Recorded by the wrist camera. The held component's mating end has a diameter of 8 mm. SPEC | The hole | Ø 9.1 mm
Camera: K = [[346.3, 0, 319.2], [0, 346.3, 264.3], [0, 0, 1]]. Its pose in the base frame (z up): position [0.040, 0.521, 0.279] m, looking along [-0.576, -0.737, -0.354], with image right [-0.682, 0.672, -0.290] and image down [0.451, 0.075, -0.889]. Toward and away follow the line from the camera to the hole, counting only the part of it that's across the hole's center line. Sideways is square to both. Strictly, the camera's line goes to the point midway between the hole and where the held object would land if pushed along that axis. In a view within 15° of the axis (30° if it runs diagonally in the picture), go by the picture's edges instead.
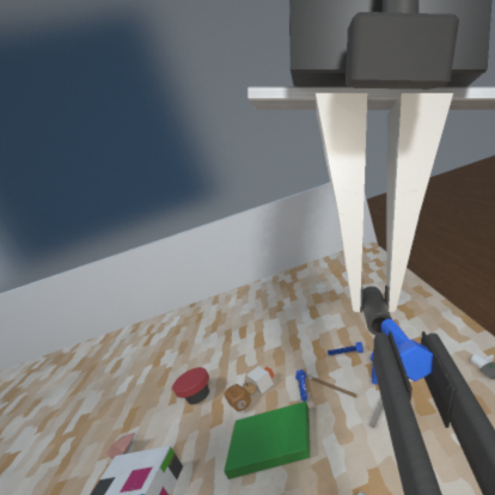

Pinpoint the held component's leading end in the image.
(388, 326)
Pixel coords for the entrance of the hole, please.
(380, 324)
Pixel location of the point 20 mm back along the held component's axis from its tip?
(398, 339)
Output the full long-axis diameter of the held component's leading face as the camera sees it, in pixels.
15 px
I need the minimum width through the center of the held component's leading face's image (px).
14 px
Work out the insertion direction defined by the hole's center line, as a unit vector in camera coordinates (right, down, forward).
[0.00, -0.34, 0.94]
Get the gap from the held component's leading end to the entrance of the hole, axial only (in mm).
1.8 mm
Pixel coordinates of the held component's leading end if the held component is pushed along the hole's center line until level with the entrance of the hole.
(388, 324)
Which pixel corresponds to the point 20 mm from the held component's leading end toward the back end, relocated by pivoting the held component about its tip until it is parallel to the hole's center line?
(397, 349)
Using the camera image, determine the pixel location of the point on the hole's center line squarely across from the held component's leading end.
(380, 326)
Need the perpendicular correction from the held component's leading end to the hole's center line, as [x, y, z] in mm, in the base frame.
[2.8, -2.7, 0.9]
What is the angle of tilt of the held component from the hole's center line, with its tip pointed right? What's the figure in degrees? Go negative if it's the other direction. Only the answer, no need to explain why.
-6
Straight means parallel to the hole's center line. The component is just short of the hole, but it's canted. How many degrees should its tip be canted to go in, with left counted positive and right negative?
-6°
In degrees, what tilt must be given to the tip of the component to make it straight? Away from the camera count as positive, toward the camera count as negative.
-12°
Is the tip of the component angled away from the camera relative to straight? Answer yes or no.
yes
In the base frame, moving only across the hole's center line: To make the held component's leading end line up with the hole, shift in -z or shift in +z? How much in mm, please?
+z, 0.9 mm
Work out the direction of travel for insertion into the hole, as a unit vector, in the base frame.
[-0.70, -0.72, -0.03]
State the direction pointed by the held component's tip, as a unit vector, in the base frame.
[-0.61, -0.75, -0.23]
